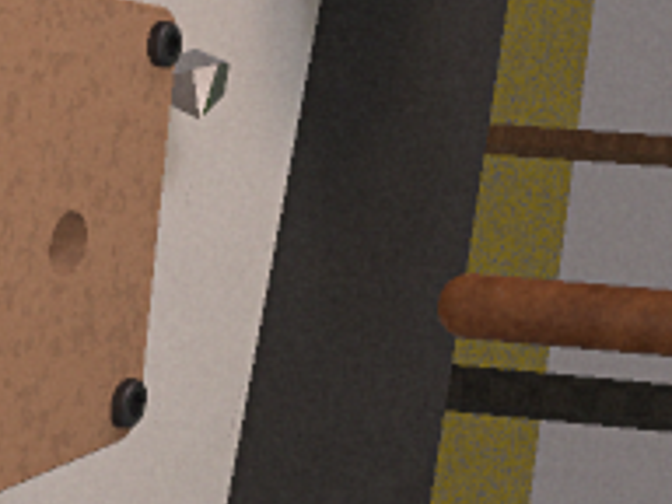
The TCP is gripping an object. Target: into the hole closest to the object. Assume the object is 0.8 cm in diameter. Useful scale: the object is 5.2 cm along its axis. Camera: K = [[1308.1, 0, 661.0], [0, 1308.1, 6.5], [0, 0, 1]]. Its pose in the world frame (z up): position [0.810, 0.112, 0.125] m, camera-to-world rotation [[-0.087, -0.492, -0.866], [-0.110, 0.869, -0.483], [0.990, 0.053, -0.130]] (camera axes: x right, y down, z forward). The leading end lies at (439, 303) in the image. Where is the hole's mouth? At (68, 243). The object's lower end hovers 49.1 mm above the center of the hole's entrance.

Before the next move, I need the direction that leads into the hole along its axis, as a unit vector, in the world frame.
[0.00, 0.00, -1.00]

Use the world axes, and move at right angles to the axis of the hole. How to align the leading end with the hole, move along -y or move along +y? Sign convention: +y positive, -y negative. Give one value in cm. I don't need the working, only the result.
-0.28

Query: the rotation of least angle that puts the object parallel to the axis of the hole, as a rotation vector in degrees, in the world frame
[0, 0, 0]

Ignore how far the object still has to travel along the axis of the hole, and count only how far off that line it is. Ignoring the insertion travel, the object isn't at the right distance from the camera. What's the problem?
It's too far from the camera.
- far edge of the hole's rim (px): (86, 245)
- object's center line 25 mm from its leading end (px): (638, 320)
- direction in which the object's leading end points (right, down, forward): [-0.99, -0.05, 0.13]
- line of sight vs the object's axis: 74°
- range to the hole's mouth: 18.7 cm
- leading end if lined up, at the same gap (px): (438, 274)
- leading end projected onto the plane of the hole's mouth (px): (72, 272)
